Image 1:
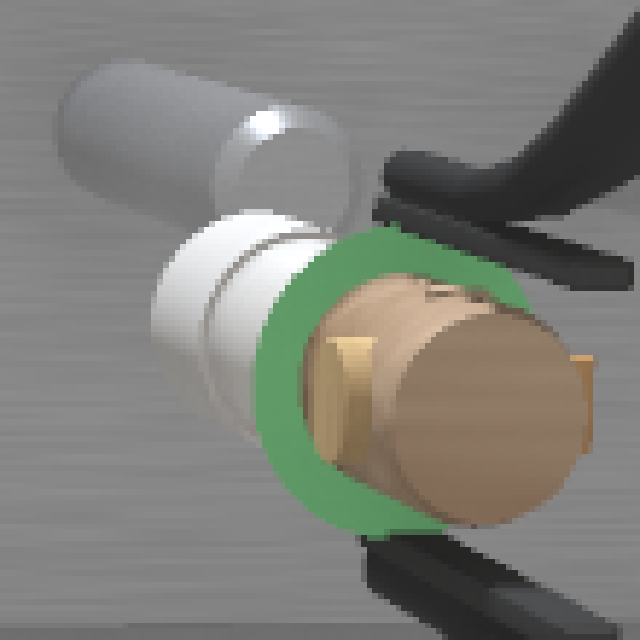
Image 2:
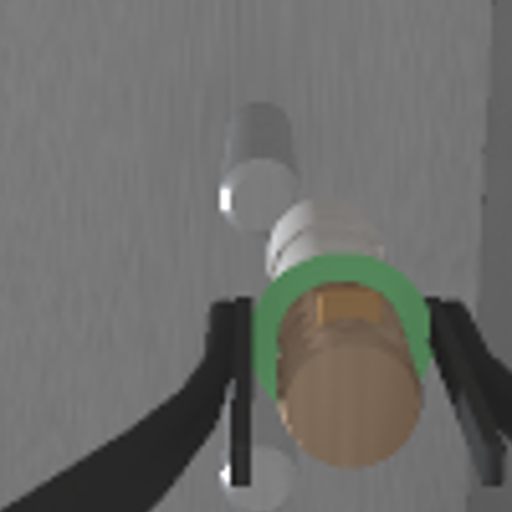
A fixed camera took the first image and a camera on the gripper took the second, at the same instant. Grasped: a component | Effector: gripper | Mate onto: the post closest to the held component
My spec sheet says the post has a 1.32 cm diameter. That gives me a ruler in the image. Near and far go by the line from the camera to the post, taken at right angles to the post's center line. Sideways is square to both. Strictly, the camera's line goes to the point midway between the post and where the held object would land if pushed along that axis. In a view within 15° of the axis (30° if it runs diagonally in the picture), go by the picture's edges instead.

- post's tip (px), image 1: (294, 187)
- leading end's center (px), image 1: (253, 320)
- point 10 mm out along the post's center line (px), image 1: (331, 200)
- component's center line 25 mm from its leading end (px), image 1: (350, 360)
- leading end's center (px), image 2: (325, 251)
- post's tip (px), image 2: (261, 201)
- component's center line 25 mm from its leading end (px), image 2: (335, 307)
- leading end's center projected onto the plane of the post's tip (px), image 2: (322, 235)
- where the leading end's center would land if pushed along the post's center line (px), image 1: (223, 307)
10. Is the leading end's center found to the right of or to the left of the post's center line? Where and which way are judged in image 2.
right
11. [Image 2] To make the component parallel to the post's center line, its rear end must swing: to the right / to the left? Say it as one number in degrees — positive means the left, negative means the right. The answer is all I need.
0
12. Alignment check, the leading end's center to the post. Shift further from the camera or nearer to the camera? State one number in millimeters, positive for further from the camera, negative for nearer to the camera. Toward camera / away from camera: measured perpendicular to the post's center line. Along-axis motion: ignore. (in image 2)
-6.7
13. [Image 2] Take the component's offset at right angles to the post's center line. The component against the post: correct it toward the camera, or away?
toward the camera
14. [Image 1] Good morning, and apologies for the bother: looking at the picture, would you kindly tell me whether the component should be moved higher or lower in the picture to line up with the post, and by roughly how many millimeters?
Higher, by 11.2 mm
